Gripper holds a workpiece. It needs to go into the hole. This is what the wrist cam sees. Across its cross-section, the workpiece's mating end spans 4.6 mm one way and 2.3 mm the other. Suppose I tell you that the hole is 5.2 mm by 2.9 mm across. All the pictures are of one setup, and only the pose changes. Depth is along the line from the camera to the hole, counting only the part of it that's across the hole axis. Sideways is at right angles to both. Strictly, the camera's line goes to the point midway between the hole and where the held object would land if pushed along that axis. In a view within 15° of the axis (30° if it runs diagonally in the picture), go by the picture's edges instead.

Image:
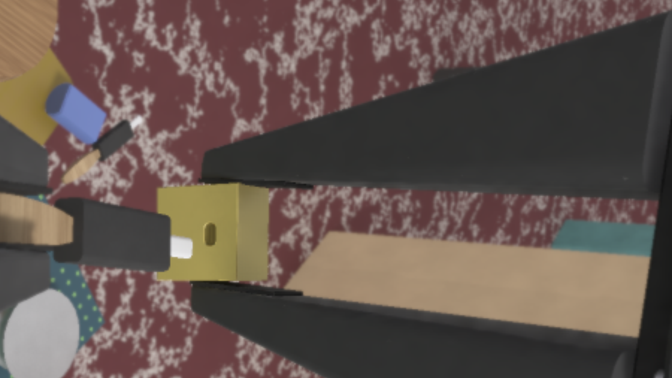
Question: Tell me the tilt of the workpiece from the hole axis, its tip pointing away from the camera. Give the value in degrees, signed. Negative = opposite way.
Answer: -0.7
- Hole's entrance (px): (209, 234)
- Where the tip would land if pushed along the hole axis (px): (207, 249)
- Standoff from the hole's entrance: 9 mm

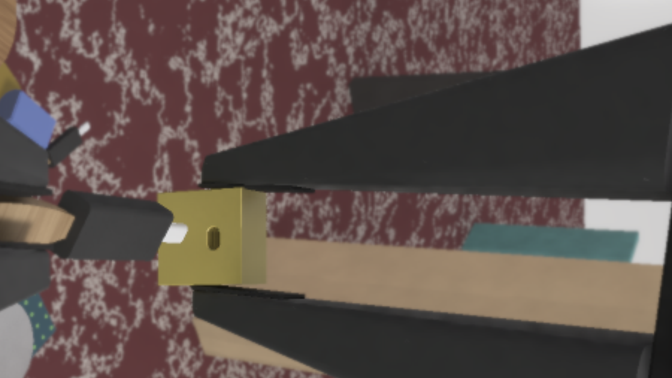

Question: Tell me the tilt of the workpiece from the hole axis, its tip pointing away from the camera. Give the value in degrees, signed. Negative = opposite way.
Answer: -3.7
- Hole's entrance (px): (213, 238)
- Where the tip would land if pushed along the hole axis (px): (198, 235)
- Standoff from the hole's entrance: 9 mm

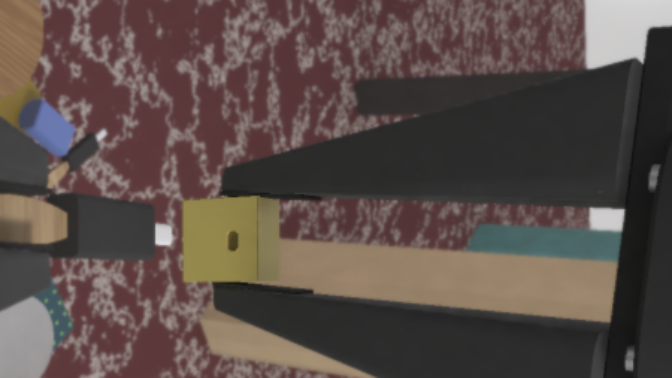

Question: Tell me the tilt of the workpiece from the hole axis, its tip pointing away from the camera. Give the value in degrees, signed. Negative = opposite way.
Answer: 0.0
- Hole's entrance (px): (232, 240)
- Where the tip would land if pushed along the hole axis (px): (232, 240)
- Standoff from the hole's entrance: 37 mm

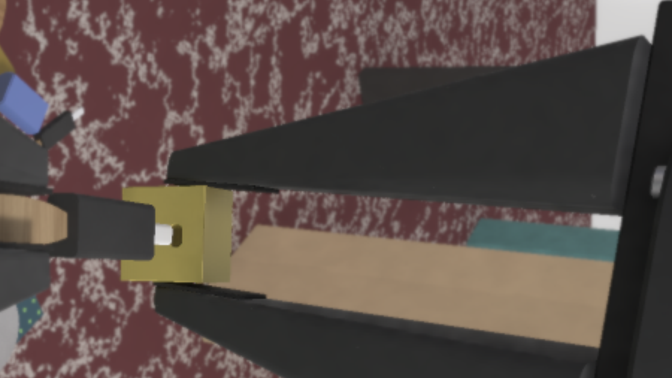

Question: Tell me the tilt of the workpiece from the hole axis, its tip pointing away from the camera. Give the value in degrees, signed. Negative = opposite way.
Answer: 0.0
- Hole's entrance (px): (175, 235)
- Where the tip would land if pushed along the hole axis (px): (176, 235)
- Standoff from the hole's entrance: 4 mm

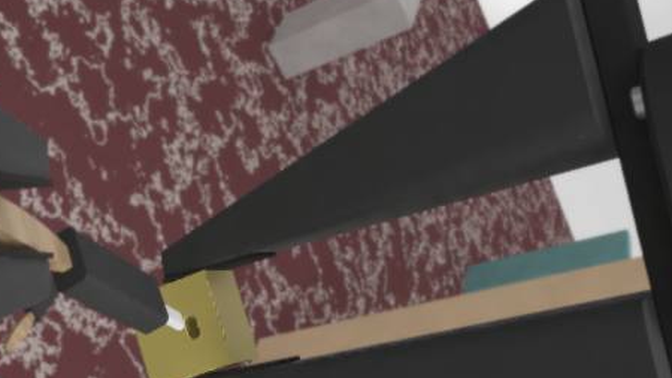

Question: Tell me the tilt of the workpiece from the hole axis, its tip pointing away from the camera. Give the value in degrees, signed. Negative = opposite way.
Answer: -2.1
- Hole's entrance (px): (191, 327)
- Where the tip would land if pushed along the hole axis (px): (189, 320)
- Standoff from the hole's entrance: 6 mm

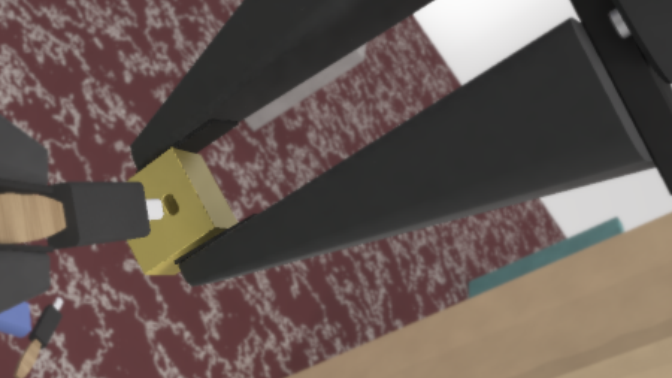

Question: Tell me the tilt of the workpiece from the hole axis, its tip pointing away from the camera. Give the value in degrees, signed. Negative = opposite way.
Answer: 3.4
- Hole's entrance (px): (170, 204)
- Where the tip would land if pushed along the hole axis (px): (175, 211)
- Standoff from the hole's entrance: 8 mm

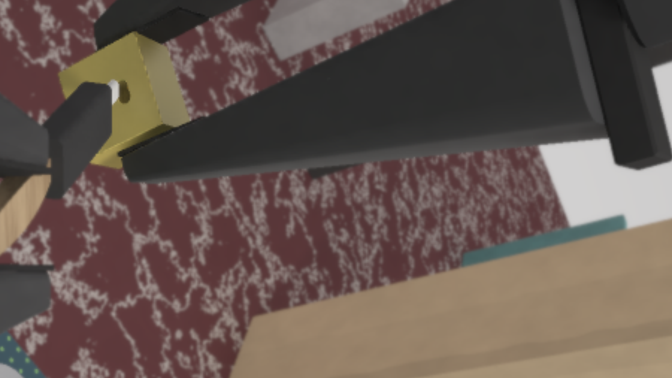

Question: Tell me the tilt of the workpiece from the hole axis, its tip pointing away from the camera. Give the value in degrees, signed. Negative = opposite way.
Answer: 21.6
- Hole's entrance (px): (122, 91)
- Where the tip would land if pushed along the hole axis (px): (122, 92)
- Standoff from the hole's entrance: 4 mm

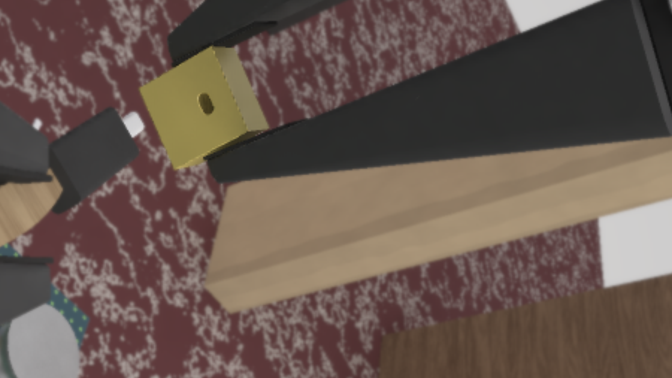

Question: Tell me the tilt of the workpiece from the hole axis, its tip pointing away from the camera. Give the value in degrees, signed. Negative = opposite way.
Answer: 3.3
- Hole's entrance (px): (205, 103)
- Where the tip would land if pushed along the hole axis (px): (179, 118)
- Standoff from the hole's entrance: 24 mm
